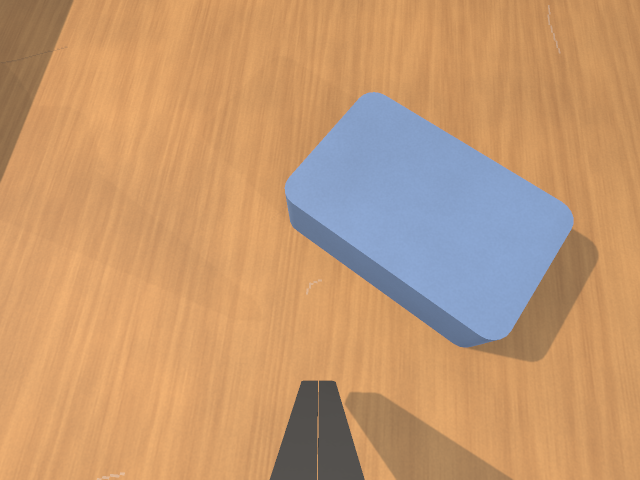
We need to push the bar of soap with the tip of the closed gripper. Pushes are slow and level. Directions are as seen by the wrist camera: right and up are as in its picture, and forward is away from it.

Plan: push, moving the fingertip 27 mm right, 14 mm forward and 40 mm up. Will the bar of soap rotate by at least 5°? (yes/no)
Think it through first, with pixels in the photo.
The push goes from [318, 385] to [400, 247].
In the photo, it goes mostly up.
The center of mass is at [418, 217]. Projected to the push's height, it's at [421, 212].
The push's line passes through the center of mass.
Pushing up, through the center of mass, slides it with almost no turn.
Answer: no
